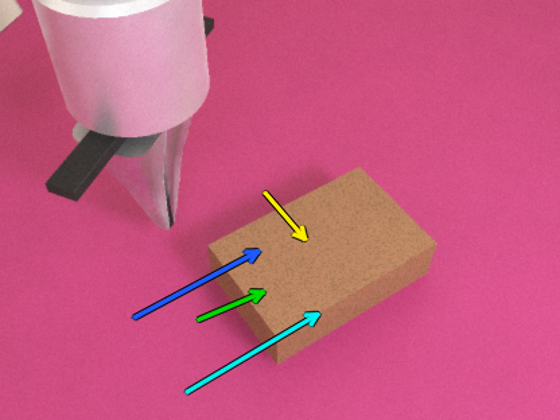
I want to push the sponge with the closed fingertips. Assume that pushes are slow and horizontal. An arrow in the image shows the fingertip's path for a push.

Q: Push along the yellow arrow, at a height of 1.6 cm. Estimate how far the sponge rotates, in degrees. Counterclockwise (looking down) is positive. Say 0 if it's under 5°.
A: 0
